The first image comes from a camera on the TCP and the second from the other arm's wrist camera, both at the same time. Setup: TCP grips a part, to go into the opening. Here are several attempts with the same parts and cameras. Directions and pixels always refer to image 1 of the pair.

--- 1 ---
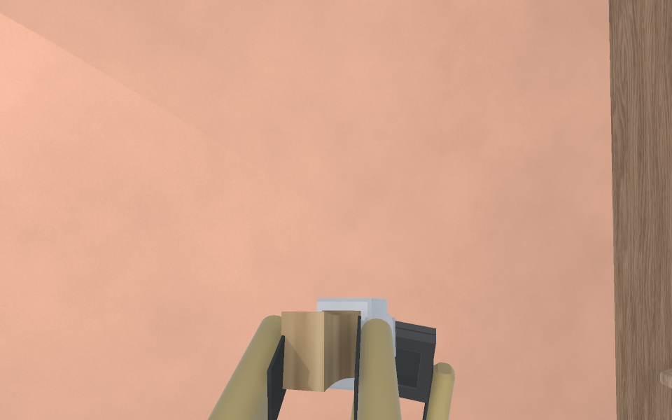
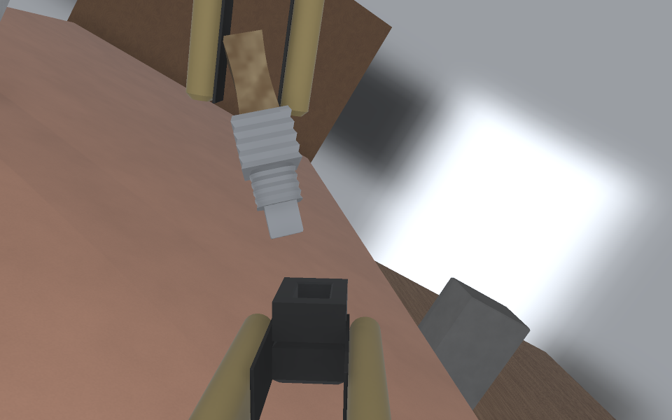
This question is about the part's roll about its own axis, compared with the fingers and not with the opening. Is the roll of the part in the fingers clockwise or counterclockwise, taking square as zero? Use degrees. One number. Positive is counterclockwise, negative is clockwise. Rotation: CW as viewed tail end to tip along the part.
2
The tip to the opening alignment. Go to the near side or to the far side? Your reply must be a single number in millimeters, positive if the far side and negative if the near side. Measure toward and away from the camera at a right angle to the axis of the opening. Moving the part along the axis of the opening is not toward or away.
14
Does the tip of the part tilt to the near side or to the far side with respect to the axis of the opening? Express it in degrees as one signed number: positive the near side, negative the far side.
-9
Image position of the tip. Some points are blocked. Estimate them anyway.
(382, 336)
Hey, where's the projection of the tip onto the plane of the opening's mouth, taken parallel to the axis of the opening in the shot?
(386, 326)

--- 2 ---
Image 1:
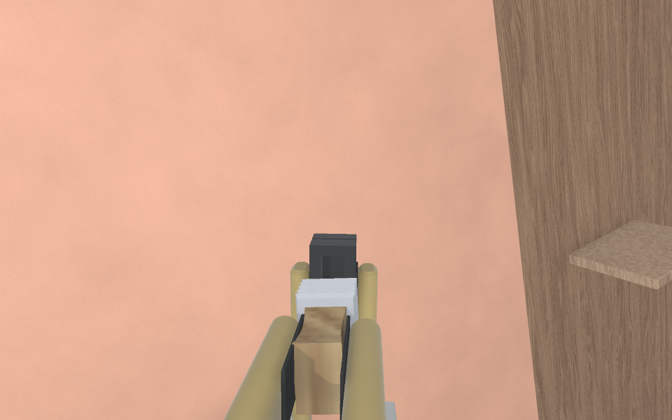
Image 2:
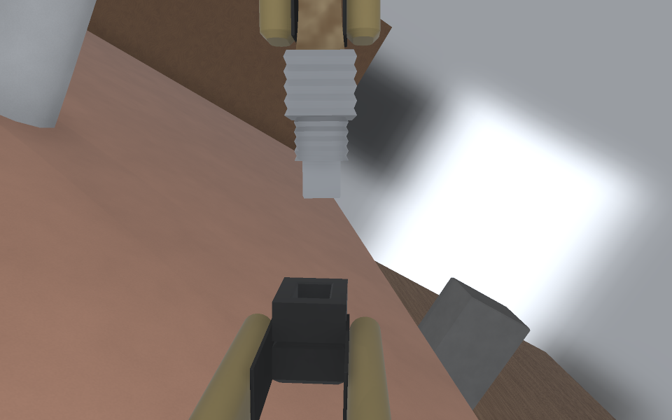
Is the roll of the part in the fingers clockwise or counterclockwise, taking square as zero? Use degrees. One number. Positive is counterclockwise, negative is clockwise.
3
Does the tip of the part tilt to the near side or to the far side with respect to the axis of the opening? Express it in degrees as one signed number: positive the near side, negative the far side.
-1
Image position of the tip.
(335, 295)
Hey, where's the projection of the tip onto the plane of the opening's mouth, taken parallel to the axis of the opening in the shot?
(338, 272)

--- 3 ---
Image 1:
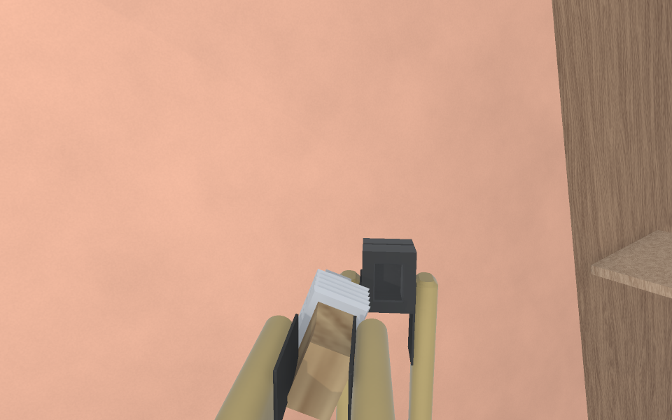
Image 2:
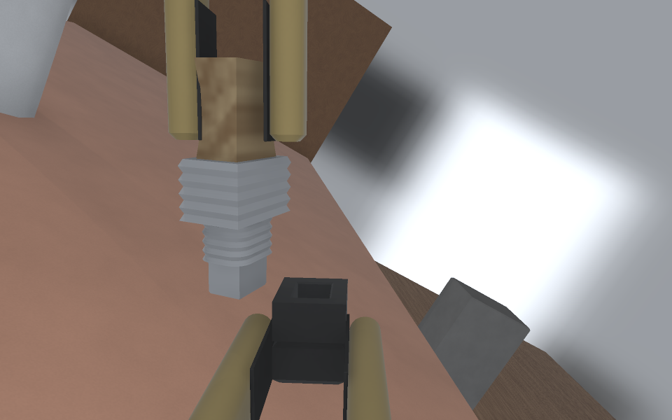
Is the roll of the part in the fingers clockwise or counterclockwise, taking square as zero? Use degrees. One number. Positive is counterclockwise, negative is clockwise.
-21
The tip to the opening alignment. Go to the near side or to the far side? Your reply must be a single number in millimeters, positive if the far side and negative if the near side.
-4
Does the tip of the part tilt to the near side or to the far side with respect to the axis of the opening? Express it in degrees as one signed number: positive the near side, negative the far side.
3
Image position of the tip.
(332, 289)
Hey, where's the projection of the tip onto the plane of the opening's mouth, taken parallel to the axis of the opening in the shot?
(332, 288)

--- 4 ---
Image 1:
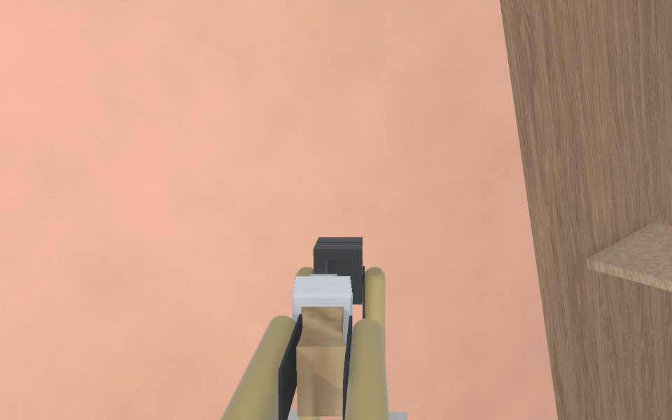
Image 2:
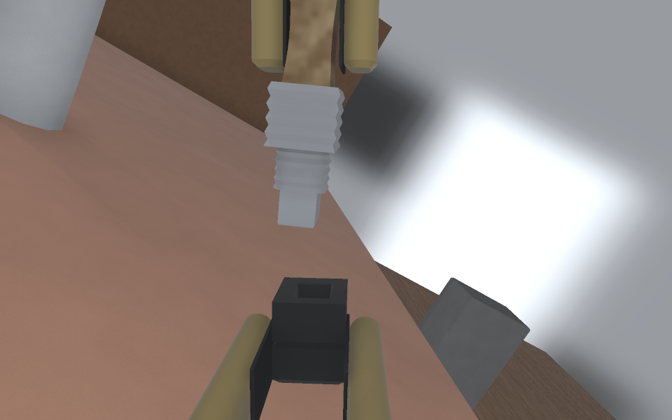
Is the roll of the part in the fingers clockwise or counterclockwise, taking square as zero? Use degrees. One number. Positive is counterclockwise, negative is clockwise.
0
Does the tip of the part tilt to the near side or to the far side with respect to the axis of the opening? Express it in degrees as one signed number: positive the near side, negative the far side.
1
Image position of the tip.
(323, 290)
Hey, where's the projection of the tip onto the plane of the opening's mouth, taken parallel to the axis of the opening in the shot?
(327, 275)

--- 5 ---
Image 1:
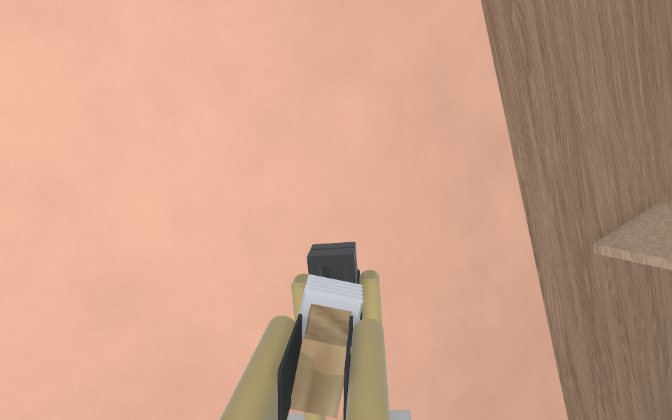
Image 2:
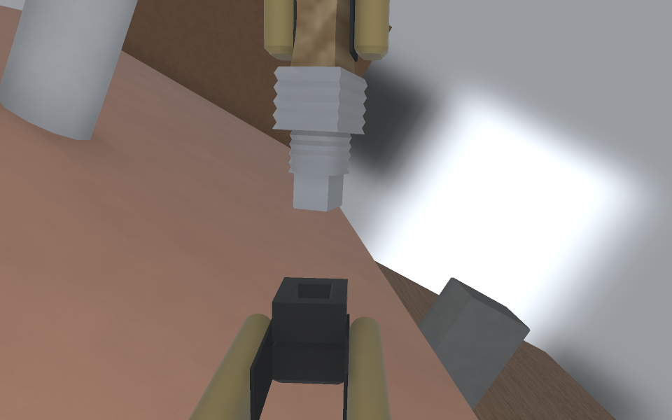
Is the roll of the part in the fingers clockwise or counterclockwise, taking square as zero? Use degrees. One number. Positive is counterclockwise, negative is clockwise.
-11
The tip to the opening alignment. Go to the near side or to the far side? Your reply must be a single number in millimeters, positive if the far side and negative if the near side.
3
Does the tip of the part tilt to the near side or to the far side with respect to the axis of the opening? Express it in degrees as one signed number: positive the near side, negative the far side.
-1
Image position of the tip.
(330, 296)
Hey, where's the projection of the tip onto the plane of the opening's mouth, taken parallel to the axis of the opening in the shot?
(334, 276)
